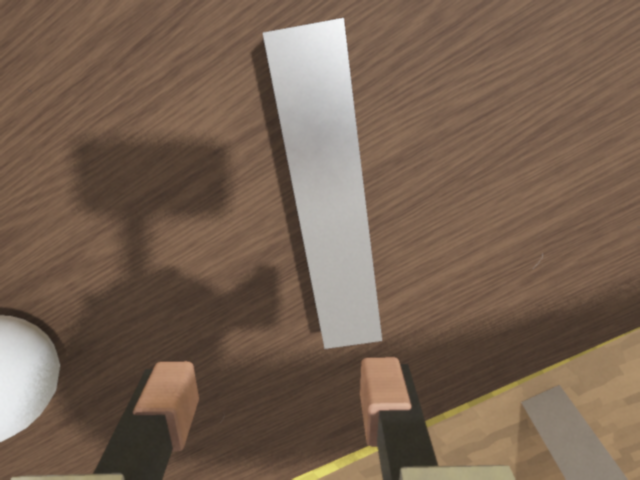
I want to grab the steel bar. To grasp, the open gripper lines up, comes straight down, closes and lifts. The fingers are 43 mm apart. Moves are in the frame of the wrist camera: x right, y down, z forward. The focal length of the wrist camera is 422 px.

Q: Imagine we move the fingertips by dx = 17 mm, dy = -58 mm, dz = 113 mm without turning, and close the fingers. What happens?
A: It's held firmly, and lifts cleanly.

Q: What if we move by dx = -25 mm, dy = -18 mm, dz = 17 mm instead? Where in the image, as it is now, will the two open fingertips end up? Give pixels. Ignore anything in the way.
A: (130, 302) and (272, 299)

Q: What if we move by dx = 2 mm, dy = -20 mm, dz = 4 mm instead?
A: (207, 302) and (365, 299)
